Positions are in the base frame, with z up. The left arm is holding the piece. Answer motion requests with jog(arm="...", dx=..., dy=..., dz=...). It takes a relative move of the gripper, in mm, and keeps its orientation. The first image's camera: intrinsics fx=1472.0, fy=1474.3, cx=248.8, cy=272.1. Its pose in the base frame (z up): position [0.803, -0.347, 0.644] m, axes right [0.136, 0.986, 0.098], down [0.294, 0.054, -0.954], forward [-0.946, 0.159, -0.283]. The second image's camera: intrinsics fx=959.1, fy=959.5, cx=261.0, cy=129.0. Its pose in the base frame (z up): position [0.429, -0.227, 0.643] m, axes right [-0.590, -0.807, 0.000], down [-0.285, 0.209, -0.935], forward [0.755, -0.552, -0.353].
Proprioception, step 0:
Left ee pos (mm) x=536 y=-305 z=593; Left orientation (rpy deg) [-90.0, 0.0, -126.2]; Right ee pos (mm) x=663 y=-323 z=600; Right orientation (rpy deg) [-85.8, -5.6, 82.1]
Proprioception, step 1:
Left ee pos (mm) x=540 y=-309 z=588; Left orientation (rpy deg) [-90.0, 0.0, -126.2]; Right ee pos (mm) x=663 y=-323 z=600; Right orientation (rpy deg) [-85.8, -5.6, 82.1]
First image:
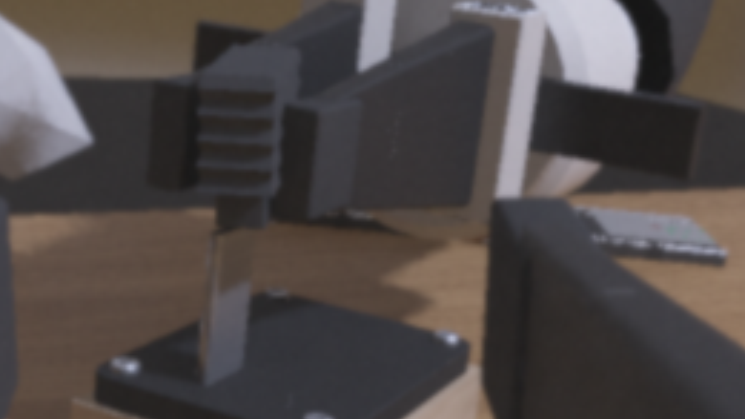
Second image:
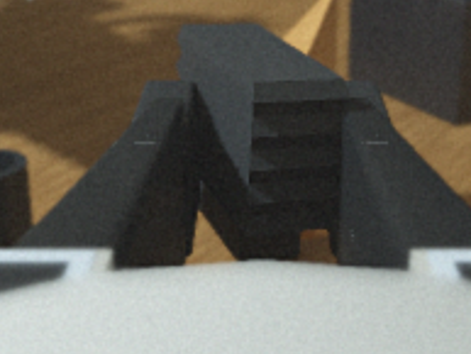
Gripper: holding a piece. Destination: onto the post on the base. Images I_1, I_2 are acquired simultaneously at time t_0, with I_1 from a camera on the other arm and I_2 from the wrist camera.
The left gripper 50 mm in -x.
jog(arm="left", dx=-50, dy=0, dz=0)
